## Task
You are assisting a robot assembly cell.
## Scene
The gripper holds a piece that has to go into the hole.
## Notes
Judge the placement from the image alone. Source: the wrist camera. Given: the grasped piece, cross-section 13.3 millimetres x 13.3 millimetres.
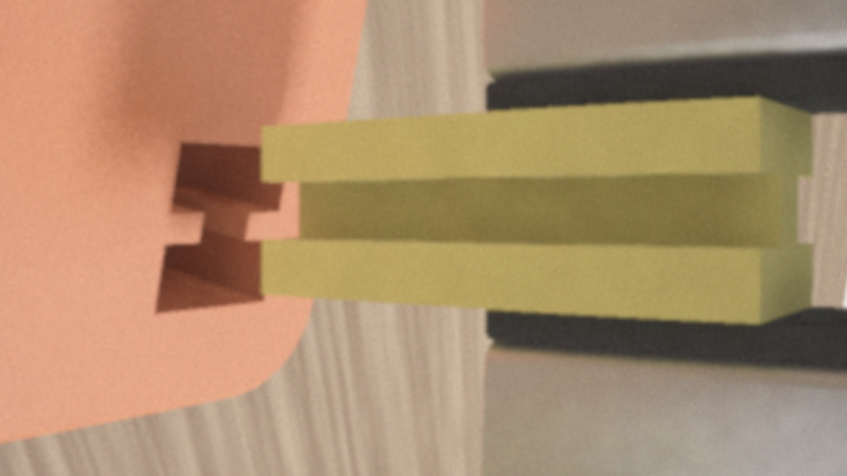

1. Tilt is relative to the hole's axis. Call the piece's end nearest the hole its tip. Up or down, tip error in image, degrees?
Down 12°

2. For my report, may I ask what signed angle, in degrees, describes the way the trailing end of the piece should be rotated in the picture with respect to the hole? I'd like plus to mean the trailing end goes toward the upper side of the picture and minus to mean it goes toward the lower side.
-12°

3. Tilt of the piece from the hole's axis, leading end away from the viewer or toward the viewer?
away

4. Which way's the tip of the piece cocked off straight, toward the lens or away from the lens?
Away

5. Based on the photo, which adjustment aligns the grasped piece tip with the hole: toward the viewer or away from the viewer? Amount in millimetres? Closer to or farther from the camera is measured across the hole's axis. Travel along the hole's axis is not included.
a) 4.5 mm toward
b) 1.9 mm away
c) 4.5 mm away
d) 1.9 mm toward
b

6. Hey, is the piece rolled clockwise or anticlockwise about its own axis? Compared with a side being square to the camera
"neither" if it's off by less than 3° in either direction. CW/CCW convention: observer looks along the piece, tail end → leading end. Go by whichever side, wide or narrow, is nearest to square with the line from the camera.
neither
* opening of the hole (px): (225, 227)
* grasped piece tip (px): (315, 210)
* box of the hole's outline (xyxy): [156, 141, 287, 312]
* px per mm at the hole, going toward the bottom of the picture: 11.0
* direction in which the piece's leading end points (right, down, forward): [-0.74, 0.00, 0.67]
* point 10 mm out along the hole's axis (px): (311, 254)
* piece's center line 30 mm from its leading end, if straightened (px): (652, 304)
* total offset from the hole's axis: 4.1 mm
